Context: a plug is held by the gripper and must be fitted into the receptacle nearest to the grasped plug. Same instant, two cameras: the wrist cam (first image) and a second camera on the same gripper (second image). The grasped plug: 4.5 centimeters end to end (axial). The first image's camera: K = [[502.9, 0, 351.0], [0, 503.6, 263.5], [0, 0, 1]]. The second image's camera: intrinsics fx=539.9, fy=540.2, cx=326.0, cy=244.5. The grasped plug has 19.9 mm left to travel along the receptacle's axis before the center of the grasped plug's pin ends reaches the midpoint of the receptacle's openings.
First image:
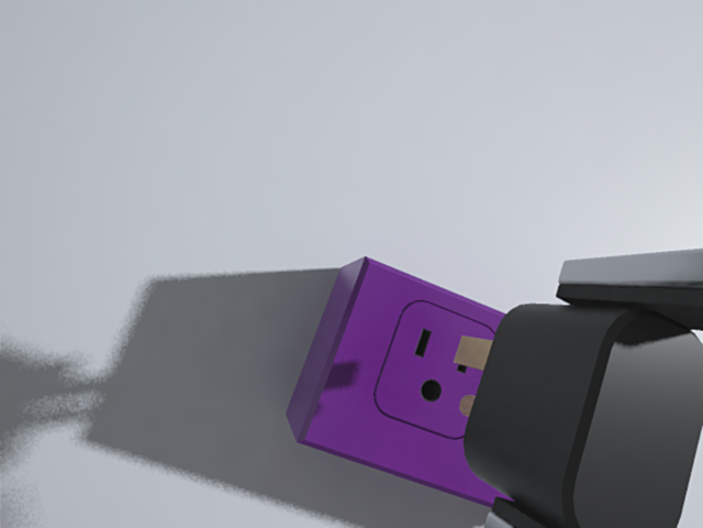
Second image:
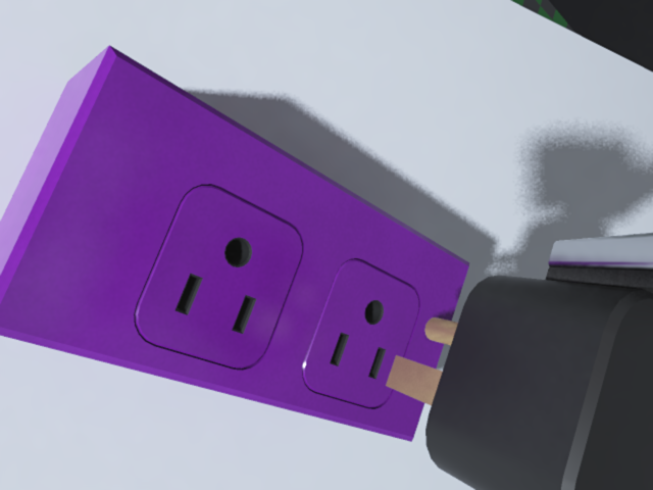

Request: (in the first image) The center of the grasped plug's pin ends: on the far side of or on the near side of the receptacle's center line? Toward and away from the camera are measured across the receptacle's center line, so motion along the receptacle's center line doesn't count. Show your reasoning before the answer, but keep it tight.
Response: The first image: tip at (475,380), receptacle at (438,369)
The second image: tip at (423,355), receptacle at (366,335)
Let g be the gap along the axis, d the offset away from the first image's camera, and s the offset downward in the first image
s ≈ -0.1 mm
In the first image it looks 8.7 mm out along the axis: 0.38 g + 0.93 d = 8.7
In the second image it looks 12.5 mm out along the axis: 0.67 g - 0.74 d - 0.01 s = 12.5
Solving: g = 20.0 mm, d = 1.2 mm
So: far side
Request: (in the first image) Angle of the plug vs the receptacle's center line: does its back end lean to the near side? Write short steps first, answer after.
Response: Tip at (475,380)
30 mm back along its center line: (571,410)
If it were straight, that would be at (553,403)
The difference has a component of 19.6 px to the far side
At about 5.26 px/mm, that's 19.6 / 5.26 = 3.7 mm
Its back end leans asin(3.7 / 30) = 7° that way, so its tip points to the near side
So: no
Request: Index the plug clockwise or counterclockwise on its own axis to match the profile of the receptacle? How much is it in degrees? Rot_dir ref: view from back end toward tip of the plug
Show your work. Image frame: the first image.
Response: Across its tip, its midline runs from (464,414) to (486,346)
Matched to the receptacle, that would run from (464,414) to (486,346)
So it's rolled about 0°
So: 0 degrees
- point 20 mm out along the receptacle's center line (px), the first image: (470,379)
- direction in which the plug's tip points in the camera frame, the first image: [-0.32, 0.05, 0.95]
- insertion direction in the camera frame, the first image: [-0.20, 0.09, 0.97]
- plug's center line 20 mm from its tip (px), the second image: (497,379)
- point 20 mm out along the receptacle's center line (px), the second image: (427,356)
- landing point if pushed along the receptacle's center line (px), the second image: (362,335)
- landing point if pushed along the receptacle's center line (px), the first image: (442,370)
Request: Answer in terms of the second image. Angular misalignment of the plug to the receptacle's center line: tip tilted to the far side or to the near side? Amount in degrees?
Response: 7 degrees to the far side
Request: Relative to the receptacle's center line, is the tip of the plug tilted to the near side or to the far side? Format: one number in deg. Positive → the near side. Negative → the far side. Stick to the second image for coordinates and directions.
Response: -7
